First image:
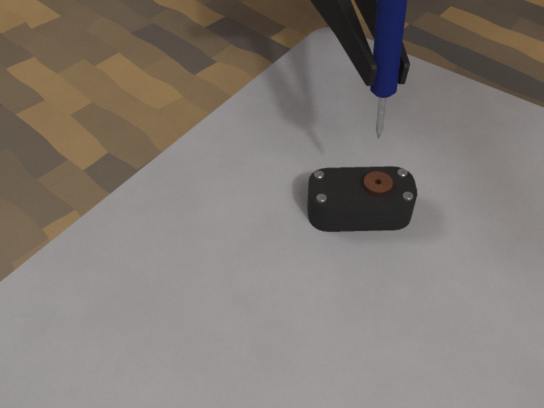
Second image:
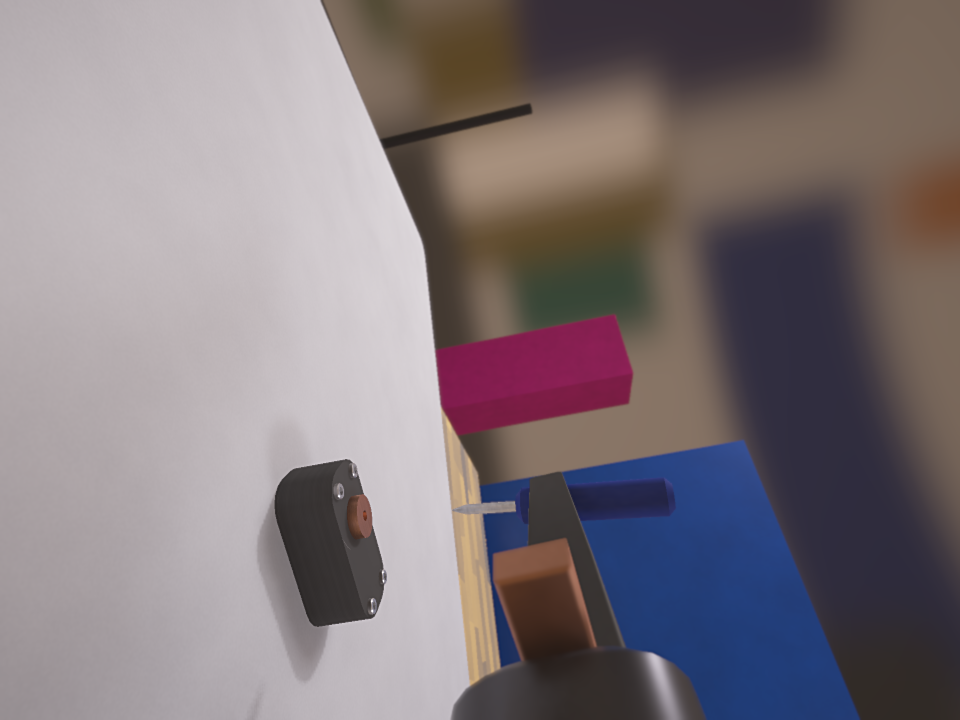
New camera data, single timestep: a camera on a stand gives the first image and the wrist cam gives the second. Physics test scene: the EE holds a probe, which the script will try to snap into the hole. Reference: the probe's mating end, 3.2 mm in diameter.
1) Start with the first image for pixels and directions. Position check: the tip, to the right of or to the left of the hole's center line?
Left
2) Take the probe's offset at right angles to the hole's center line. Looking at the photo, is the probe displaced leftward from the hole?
Yes
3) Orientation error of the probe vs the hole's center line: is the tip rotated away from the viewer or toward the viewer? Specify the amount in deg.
10° toward
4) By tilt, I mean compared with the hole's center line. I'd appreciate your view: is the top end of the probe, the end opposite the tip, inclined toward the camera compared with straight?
No
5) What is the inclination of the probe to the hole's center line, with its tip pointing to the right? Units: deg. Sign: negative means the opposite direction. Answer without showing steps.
+3
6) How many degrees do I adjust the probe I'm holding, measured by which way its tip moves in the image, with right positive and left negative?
-3°
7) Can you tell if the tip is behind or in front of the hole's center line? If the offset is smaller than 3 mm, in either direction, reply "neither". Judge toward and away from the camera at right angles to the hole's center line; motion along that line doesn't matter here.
neither
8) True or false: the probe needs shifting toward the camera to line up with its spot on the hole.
False
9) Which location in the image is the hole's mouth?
[378, 181]
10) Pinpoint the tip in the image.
[378, 138]
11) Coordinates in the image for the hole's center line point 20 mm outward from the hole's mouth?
[383, 152]
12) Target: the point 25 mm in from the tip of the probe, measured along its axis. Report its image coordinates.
[383, 88]
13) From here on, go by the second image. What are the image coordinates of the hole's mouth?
[364, 515]
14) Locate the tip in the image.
[452, 510]
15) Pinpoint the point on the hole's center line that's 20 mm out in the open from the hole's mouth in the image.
[422, 505]
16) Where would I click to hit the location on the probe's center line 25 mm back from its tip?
[525, 505]
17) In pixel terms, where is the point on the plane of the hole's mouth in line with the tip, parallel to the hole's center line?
[368, 524]
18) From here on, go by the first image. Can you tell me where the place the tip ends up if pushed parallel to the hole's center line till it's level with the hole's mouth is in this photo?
[370, 182]
